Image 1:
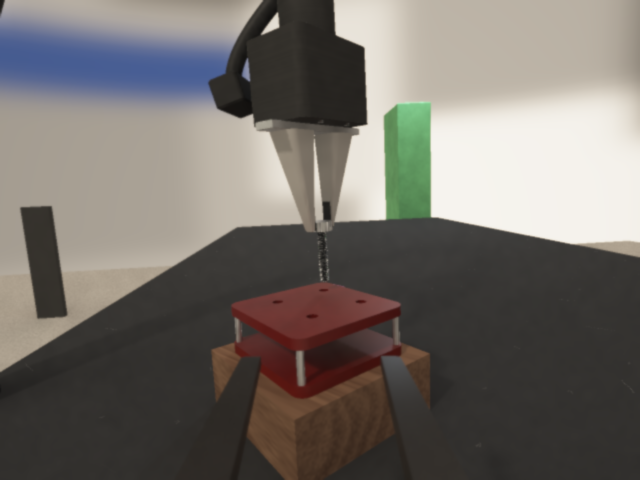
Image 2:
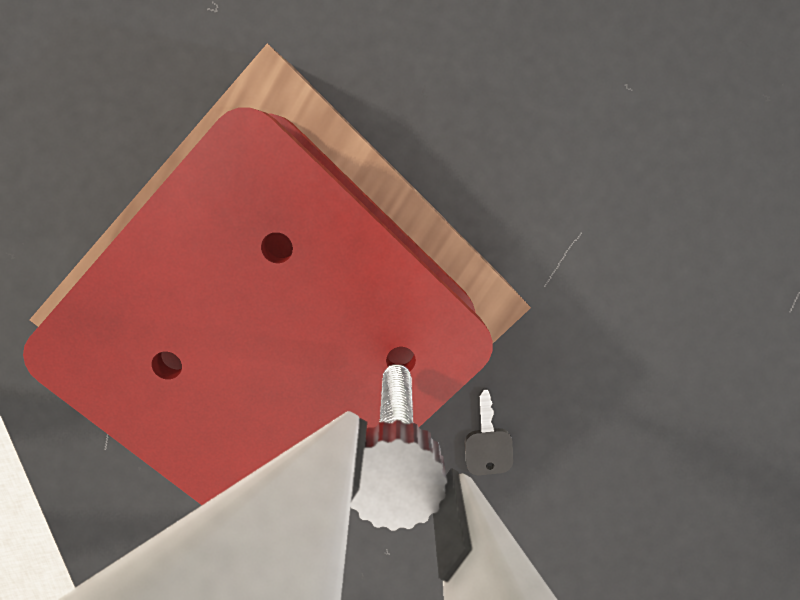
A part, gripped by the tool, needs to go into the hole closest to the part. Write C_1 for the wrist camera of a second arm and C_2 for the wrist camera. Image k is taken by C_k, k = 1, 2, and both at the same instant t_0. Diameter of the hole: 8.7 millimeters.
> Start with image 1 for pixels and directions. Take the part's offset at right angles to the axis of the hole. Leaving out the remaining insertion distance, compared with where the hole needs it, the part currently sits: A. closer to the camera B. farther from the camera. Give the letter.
A

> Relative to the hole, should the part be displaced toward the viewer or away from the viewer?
Away from the viewer

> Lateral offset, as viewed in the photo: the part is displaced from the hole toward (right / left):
Right

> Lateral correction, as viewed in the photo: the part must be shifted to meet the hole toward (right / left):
Left

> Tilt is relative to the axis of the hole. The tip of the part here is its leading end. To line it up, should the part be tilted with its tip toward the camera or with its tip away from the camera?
Tilt it 2° with its tip toward the camera.
